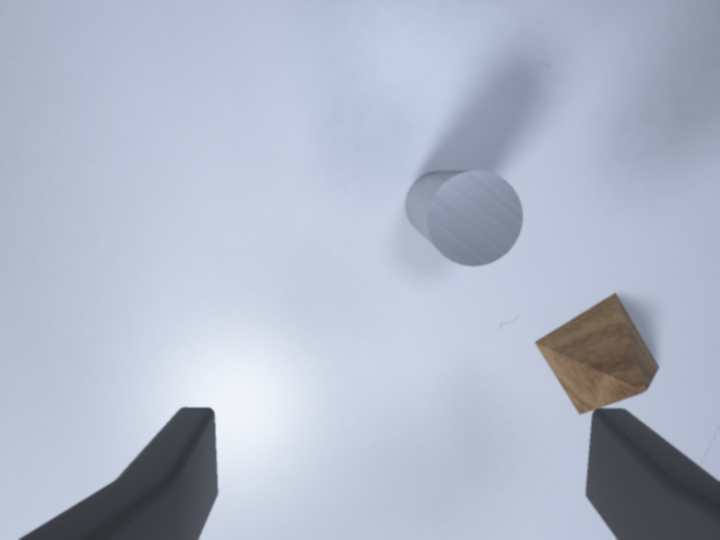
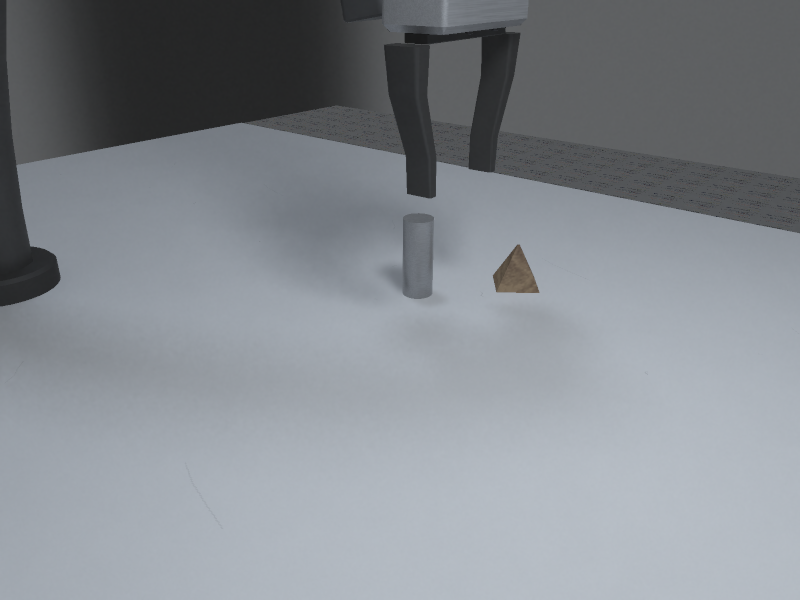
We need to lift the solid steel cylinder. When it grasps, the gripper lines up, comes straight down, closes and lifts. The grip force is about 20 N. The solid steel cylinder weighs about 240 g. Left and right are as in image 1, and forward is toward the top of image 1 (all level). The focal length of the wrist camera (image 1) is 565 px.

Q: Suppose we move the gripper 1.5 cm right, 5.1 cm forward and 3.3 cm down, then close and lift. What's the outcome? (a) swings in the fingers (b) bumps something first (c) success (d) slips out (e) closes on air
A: e

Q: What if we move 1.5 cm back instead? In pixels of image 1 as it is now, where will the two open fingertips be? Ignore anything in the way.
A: (220, 520) and (583, 520)

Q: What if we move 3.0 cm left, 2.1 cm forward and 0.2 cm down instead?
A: (58, 347) and (437, 349)

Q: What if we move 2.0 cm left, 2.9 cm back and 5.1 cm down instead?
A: (193, 460) and (443, 460)

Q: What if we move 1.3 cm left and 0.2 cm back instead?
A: (153, 463) and (525, 463)
